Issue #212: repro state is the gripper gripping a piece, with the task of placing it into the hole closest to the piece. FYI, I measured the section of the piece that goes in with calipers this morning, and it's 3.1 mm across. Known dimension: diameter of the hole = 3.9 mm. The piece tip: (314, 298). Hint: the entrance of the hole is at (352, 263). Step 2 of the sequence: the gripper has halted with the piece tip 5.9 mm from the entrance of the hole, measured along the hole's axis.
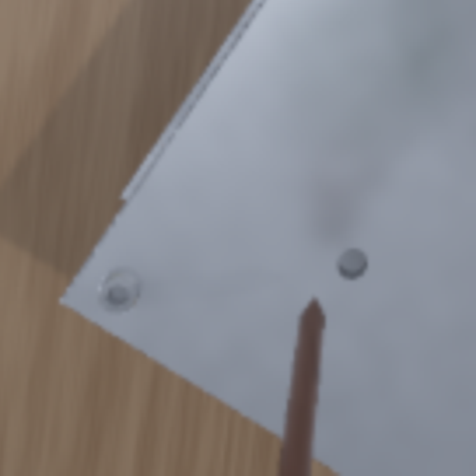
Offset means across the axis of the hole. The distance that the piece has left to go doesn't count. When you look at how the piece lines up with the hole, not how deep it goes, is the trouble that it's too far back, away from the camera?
Yes

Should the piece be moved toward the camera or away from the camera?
toward the camera

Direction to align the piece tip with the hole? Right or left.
right

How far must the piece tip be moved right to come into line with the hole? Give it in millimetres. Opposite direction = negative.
4.0

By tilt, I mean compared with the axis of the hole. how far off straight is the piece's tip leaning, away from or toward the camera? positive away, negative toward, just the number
+5°

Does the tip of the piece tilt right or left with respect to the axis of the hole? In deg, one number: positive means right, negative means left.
-2
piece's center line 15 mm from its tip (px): (305, 377)
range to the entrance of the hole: 14.6 cm
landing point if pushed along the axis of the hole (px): (319, 268)
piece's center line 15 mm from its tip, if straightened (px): (298, 391)
